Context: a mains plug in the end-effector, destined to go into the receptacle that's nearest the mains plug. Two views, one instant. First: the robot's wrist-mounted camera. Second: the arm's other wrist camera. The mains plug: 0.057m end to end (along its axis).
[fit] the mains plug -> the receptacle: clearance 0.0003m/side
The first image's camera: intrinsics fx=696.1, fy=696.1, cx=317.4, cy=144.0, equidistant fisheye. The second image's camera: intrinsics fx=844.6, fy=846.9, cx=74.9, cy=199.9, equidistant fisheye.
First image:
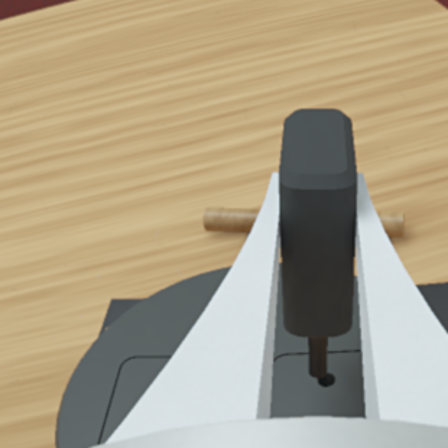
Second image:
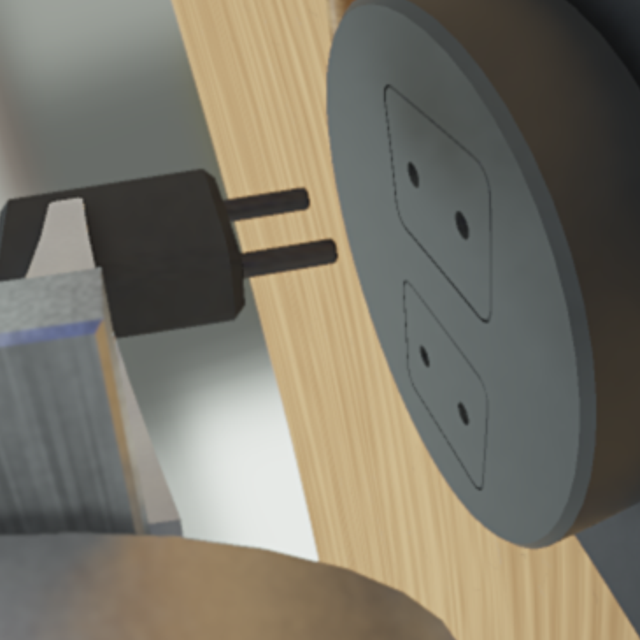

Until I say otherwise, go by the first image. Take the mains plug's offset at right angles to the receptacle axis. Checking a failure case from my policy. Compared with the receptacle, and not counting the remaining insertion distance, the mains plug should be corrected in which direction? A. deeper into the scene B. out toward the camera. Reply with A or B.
B

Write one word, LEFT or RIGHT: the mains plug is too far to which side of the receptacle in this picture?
RIGHT

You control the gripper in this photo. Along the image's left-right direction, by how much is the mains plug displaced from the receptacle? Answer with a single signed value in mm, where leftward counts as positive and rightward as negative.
-1 mm

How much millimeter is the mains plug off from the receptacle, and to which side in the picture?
1 mm to the right

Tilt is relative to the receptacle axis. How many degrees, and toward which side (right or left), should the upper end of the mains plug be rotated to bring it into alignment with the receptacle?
7° to the left

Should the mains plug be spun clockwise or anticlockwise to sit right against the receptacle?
clockwise

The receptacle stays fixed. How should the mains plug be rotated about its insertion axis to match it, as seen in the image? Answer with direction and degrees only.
clockwise 2 degrees

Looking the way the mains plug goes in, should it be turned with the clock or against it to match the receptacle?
With it

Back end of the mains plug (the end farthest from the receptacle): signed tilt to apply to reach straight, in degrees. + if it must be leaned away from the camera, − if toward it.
-5°

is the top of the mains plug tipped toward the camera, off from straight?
no

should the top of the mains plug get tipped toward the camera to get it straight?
yes
